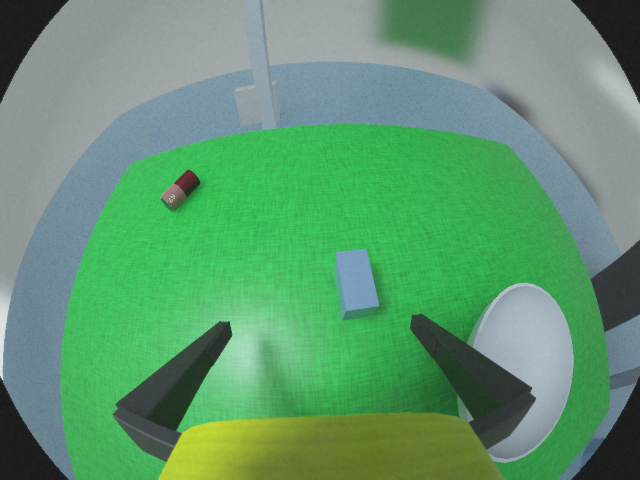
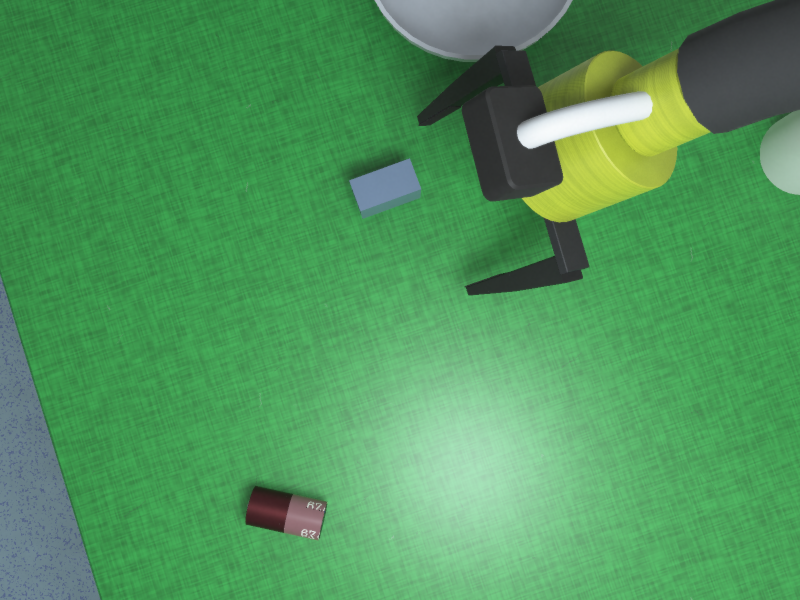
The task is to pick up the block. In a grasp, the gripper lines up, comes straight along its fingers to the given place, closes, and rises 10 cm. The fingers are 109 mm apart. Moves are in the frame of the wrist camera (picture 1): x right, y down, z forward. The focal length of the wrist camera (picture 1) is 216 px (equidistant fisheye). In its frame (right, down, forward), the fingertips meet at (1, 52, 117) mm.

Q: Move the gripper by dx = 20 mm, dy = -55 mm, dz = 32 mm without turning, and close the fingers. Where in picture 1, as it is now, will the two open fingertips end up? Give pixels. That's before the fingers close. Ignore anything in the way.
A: (272, 237) and (421, 232)

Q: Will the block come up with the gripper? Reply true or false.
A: false
